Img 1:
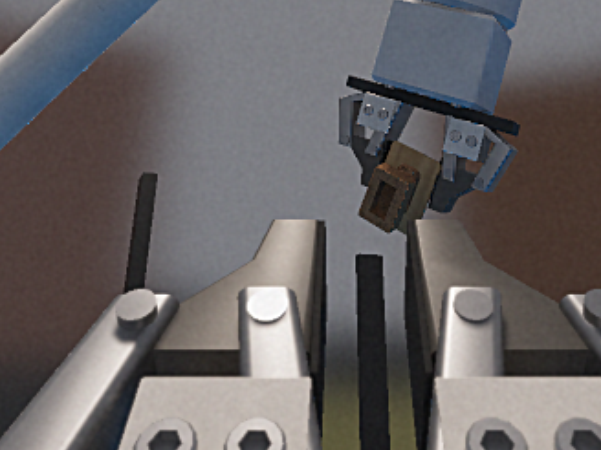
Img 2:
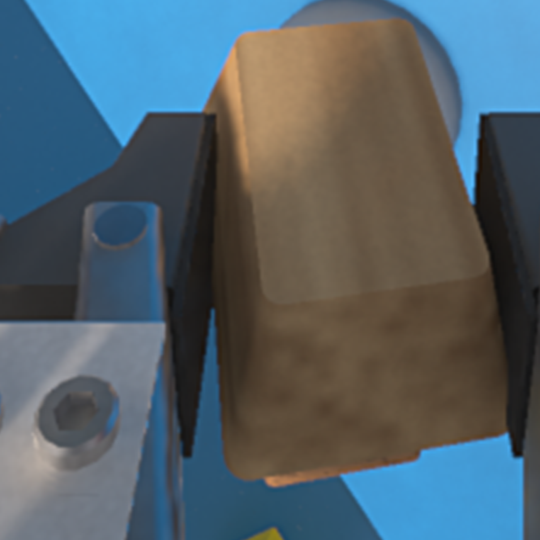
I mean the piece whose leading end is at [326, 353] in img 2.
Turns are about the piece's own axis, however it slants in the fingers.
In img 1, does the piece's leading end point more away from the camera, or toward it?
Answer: Toward
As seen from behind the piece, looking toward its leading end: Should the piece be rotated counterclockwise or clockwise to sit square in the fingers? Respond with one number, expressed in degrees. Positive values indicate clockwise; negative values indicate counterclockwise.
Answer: 10
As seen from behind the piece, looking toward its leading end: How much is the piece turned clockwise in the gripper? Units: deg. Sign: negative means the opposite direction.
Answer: -10
